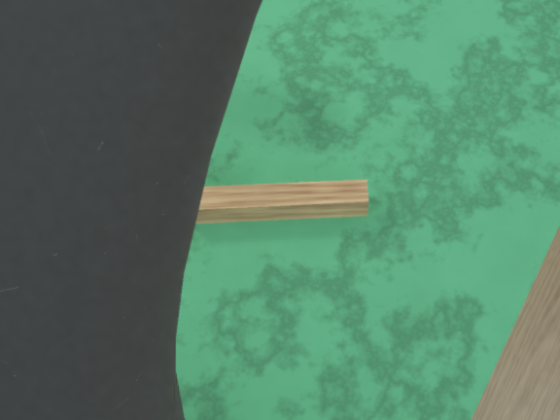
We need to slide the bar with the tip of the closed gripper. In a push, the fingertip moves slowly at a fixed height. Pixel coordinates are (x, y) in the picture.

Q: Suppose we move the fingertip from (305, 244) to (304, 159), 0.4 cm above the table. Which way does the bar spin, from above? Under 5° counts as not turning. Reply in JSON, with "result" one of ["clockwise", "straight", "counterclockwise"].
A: {"result": "counterclockwise"}
